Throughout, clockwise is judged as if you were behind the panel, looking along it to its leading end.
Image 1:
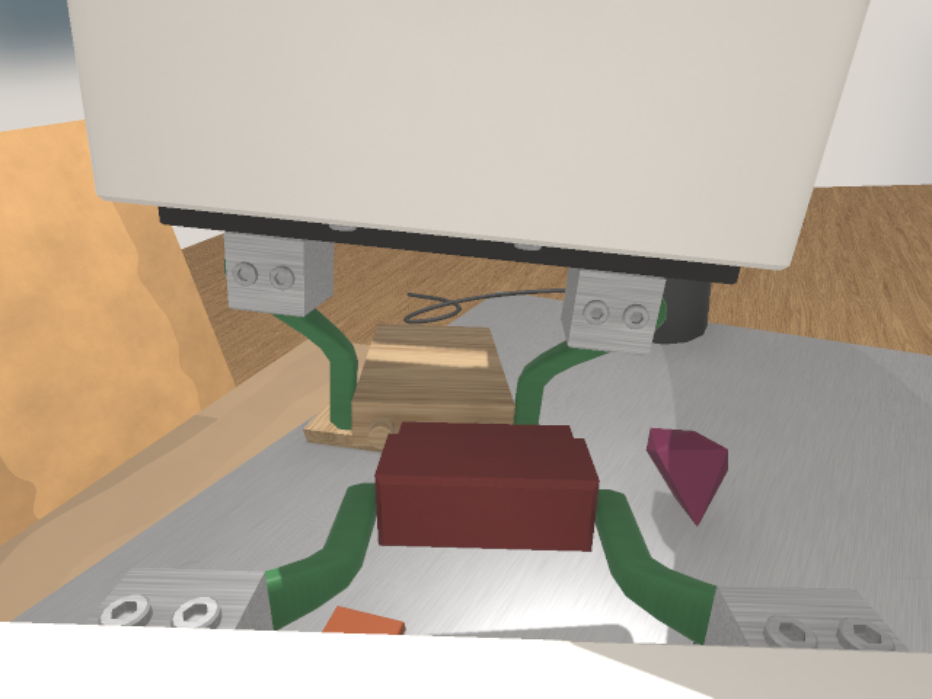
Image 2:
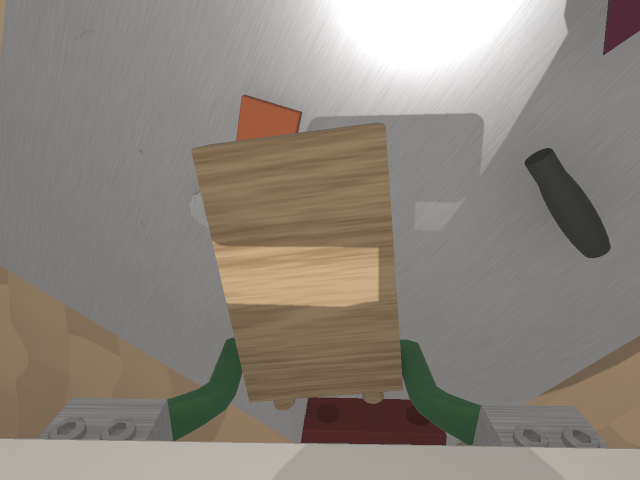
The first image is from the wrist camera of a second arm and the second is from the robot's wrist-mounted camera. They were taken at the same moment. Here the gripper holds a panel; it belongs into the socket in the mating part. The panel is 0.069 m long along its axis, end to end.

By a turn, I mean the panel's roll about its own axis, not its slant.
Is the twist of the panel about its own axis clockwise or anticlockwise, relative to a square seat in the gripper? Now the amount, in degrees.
Clockwise, 2°
